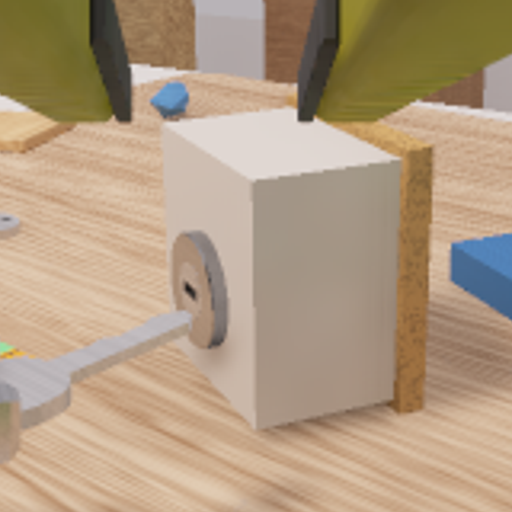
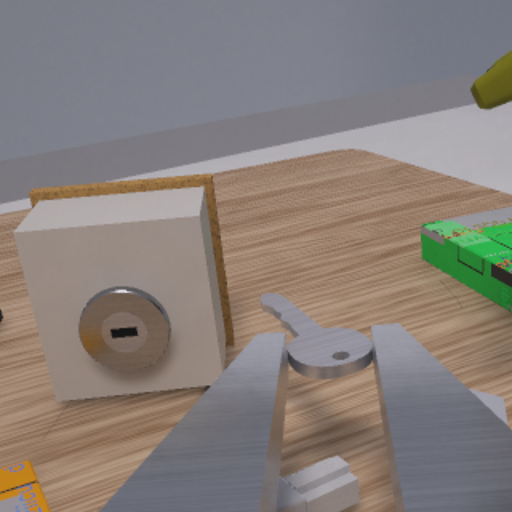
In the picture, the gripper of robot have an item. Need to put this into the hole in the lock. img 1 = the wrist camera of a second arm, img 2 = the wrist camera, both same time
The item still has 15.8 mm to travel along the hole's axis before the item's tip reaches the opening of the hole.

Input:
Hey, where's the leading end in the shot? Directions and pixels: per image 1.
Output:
(188, 317)

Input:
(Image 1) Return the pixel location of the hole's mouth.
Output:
(190, 291)

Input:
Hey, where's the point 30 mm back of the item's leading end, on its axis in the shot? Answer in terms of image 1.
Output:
(48, 376)

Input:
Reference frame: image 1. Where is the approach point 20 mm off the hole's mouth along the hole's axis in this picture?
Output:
(100, 306)

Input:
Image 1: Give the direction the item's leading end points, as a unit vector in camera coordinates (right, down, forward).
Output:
[0.72, -0.29, 0.63]

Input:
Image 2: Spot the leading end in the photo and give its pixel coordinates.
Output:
(265, 297)

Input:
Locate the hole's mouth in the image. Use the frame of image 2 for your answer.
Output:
(124, 332)

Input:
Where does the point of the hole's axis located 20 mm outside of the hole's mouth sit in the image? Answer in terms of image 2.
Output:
(114, 363)

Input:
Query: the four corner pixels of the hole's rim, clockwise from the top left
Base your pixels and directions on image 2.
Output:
(110, 329), (136, 326), (138, 335), (112, 338)

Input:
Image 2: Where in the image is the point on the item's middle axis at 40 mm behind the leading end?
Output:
(334, 356)

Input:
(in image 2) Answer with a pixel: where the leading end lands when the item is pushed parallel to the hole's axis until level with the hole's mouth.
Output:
(264, 276)

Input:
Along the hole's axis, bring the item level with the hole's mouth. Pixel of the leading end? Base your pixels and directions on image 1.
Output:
(270, 302)

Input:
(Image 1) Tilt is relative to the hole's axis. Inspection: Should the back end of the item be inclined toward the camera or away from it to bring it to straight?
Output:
The back end should be inclined 19° away from the camera.

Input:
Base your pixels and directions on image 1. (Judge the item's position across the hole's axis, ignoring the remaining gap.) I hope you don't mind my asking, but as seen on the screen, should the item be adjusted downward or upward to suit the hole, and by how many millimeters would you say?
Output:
Upward, 5 mm

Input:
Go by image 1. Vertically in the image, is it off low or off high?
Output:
Low

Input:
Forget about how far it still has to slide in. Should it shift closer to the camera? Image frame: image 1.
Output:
No

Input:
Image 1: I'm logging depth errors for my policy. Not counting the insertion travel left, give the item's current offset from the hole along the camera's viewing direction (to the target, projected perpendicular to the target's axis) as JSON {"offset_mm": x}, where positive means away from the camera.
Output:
{"offset_mm": -43}

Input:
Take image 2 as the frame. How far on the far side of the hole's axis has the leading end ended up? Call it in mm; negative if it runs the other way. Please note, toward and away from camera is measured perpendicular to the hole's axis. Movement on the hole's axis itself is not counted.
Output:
-23
